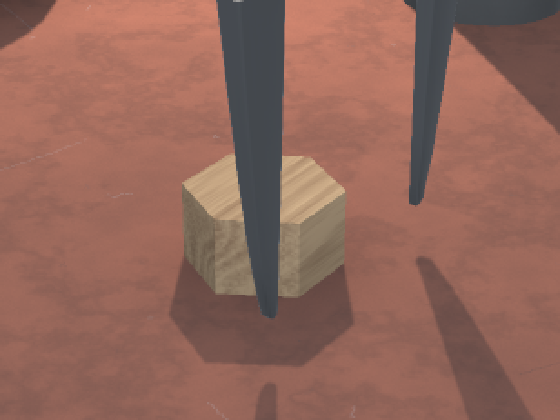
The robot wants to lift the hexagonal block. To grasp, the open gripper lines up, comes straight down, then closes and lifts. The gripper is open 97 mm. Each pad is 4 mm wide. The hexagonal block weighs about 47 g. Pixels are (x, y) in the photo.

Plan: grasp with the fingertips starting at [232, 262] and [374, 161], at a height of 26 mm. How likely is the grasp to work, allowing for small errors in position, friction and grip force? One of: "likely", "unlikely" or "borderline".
borderline
